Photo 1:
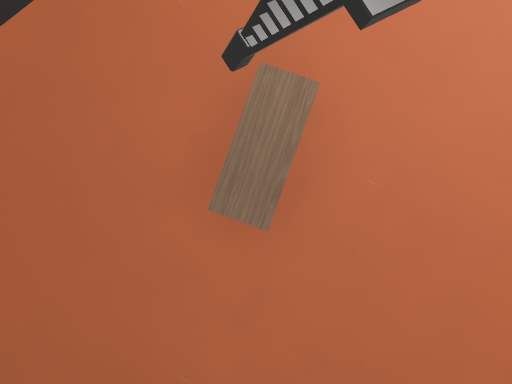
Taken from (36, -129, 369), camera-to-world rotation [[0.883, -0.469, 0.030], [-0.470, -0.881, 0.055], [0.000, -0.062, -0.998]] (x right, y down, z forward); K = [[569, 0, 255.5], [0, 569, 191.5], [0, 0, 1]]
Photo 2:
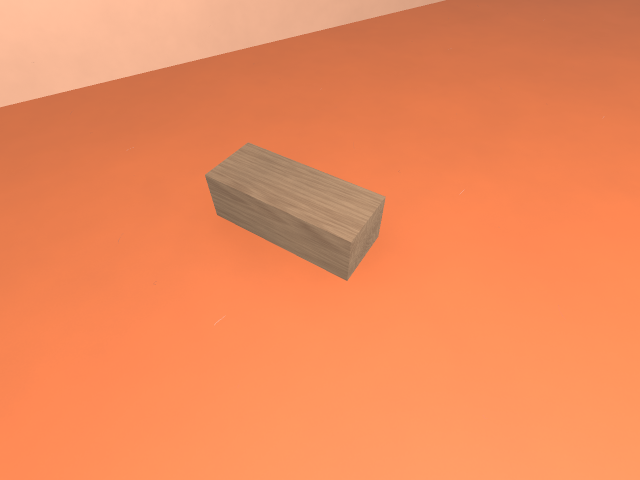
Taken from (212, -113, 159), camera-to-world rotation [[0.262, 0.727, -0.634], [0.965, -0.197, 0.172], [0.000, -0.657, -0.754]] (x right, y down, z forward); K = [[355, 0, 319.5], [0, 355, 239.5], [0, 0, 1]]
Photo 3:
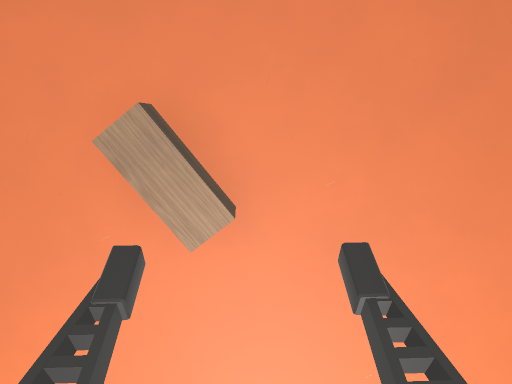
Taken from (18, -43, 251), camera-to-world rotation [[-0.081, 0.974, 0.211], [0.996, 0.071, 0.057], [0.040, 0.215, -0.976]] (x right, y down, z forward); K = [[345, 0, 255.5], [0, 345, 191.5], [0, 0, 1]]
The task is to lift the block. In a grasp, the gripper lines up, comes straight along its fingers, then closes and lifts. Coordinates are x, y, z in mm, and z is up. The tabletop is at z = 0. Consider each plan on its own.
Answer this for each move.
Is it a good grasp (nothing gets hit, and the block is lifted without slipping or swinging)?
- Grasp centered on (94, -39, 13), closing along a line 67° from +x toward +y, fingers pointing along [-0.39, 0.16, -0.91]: No.
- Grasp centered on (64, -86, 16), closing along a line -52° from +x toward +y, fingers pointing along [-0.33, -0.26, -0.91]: Yes.
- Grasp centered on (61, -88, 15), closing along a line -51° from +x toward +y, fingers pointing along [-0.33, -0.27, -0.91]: Yes.
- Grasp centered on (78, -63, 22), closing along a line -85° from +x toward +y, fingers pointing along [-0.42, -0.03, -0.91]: No.
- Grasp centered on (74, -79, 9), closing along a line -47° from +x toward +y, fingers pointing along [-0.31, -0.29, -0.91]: Yes.
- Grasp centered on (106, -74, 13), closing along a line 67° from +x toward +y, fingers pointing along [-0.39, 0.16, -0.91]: No.
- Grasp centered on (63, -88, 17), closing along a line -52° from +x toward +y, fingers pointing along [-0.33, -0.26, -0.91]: Yes.
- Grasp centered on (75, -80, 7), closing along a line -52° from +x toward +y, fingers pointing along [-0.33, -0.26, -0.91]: Yes.
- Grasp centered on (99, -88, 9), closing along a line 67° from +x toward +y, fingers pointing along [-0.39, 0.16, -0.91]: No.
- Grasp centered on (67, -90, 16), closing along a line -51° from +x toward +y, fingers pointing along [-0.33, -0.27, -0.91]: Yes.
